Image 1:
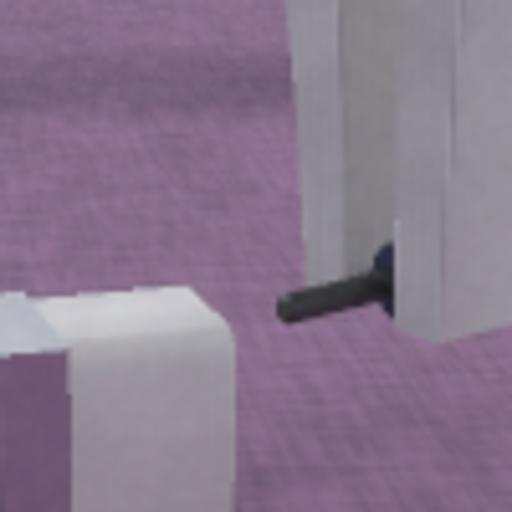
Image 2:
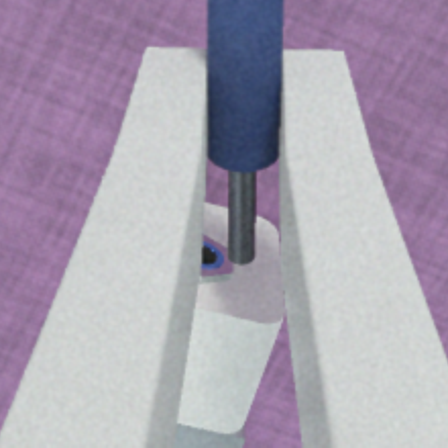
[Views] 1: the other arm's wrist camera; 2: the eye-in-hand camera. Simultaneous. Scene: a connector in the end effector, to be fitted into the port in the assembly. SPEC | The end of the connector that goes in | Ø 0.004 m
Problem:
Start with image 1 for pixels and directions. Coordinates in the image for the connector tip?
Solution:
(282, 310)
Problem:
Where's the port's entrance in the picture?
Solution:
(211, 387)
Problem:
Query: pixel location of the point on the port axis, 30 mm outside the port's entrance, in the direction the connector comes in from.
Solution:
(430, 364)
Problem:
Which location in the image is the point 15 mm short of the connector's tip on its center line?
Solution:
(377, 286)
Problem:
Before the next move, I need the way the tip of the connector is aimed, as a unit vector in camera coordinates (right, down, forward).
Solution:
[-0.85, 0.28, -0.45]
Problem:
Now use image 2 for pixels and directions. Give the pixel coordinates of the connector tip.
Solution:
(241, 259)
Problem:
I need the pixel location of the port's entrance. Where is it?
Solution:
(202, 254)
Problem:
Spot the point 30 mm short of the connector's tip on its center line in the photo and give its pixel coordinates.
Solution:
(244, 75)
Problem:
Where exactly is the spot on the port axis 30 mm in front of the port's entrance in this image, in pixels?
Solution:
(260, 85)
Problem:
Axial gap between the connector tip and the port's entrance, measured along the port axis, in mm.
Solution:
7.9 mm
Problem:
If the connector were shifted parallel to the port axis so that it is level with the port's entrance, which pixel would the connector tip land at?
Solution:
(225, 303)
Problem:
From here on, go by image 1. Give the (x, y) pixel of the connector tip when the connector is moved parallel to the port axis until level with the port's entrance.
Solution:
(221, 316)
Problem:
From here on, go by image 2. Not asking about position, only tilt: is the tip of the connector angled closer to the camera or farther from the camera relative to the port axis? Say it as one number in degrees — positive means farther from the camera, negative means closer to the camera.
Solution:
+5
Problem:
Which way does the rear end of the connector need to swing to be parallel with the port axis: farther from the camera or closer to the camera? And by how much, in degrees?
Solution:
Farther, 5°
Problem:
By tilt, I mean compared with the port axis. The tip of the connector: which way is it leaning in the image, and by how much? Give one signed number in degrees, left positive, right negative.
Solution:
-15°
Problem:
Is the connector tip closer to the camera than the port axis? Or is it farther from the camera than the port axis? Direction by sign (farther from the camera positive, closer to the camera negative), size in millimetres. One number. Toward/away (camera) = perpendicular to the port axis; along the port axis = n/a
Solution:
-9.5
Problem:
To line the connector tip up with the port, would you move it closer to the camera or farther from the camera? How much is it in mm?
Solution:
Farther, 9.5 mm
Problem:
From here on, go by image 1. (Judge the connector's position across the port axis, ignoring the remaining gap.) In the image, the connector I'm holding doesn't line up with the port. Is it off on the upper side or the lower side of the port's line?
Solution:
upper
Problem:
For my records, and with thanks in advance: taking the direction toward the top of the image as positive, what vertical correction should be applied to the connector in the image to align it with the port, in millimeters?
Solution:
-8.7 mm
